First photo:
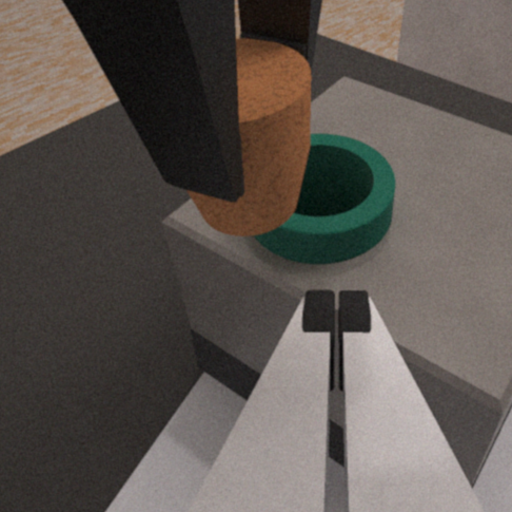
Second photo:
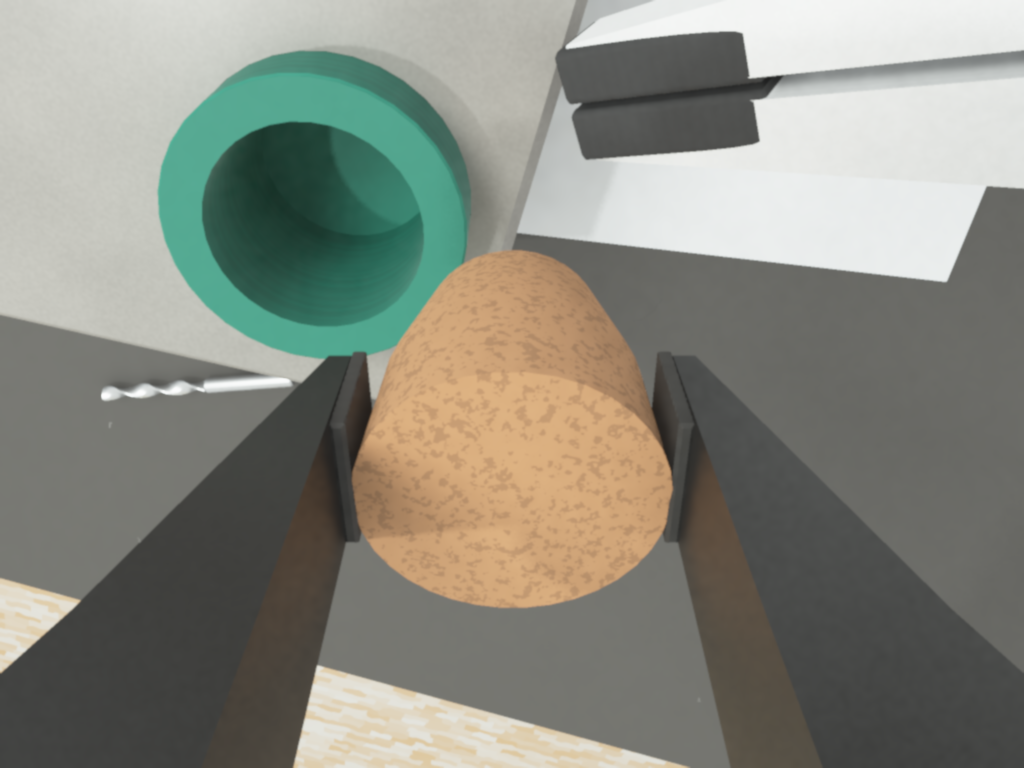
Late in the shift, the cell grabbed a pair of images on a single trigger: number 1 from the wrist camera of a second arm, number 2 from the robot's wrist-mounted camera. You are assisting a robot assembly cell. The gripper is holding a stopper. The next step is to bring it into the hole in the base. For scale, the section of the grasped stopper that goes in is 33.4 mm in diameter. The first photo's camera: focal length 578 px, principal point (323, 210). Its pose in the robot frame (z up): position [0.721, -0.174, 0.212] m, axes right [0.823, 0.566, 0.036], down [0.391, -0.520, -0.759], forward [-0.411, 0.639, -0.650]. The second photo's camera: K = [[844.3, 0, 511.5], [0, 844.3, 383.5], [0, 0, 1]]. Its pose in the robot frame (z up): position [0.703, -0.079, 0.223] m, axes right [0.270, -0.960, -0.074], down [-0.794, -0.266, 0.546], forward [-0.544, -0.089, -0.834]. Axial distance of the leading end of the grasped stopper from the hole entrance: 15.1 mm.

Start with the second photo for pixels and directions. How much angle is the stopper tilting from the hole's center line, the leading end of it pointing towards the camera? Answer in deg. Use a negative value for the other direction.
1
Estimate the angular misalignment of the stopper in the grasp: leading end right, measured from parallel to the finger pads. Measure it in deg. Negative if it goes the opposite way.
0
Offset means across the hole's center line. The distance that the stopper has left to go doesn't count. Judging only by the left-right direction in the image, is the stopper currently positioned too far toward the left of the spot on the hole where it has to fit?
No
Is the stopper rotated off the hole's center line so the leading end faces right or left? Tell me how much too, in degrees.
0°
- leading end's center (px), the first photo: (249, 201)
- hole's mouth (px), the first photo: (319, 178)
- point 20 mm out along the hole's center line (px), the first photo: (318, 125)
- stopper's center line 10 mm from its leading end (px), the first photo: (244, 171)
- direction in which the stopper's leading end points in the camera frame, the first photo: [0.03, 0.73, 0.69]
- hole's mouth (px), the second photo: (313, 231)
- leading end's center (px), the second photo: (513, 328)
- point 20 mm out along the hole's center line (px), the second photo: (284, 292)
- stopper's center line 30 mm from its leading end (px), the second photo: (512, 464)
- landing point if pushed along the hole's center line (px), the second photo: (513, 280)
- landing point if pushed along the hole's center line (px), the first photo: (254, 241)
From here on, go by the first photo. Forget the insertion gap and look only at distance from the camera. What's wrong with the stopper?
Too close to the camera.
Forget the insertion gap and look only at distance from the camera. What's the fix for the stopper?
Move it away from the camera.
